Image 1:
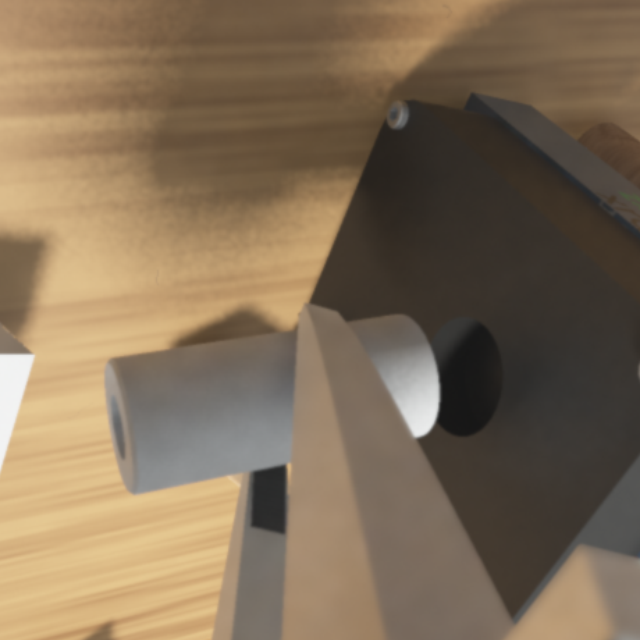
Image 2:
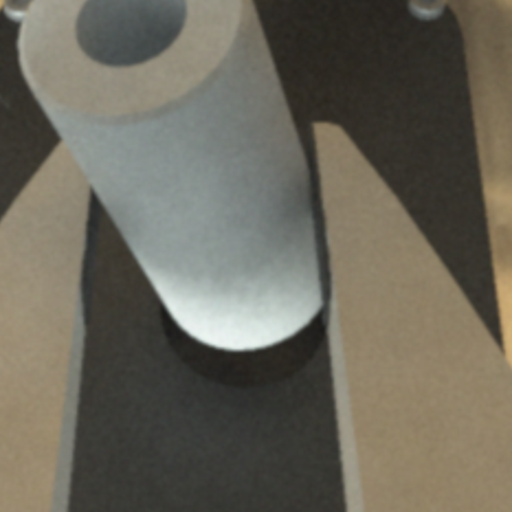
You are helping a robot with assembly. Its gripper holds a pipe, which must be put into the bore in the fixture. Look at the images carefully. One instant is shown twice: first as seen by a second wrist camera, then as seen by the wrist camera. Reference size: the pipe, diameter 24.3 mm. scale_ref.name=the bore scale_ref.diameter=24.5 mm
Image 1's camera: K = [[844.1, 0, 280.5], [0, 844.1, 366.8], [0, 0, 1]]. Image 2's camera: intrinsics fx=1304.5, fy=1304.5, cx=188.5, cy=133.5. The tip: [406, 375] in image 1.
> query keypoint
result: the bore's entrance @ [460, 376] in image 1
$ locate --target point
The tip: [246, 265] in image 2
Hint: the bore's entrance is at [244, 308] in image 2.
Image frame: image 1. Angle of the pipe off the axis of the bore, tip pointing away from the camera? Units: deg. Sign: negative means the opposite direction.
-8
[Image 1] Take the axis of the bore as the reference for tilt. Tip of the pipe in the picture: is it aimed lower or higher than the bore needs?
higher
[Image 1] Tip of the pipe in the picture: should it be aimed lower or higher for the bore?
lower
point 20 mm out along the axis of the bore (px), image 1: [379, 375]
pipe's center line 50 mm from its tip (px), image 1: [156, 420]
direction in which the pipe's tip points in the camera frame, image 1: [0.93, -0.16, 0.33]
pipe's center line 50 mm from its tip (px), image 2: [149, 57]
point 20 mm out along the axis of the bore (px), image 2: [248, 244]
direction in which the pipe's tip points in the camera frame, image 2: [0.24, 0.52, 0.82]
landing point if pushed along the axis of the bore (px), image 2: [244, 307]
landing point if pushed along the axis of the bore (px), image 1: [460, 376]
